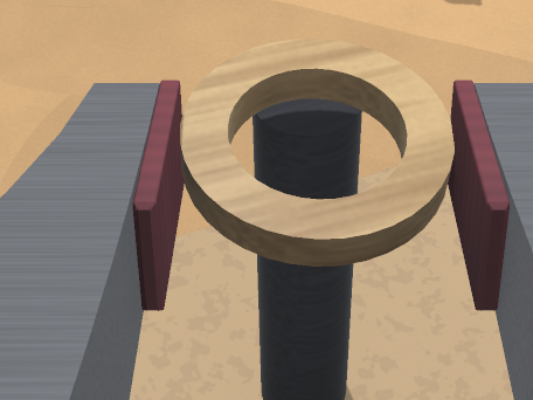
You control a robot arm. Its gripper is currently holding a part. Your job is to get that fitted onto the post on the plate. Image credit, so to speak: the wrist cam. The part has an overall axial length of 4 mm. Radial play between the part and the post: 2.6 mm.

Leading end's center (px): (315, 160)
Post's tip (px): (307, 98)
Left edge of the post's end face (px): (252, 97)
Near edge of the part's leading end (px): (313, 268)
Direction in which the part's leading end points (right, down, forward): [-0.04, 0.69, 0.72]
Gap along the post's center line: 4 mm
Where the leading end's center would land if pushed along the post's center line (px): (314, 185)

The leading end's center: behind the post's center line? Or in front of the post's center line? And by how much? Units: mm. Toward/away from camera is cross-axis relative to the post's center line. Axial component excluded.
In front, 14 mm

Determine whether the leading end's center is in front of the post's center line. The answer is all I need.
Yes

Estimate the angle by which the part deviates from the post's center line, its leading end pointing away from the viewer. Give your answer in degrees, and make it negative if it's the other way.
4.5

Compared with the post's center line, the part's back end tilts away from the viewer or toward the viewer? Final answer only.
Toward

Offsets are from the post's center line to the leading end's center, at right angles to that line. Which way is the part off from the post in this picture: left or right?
right
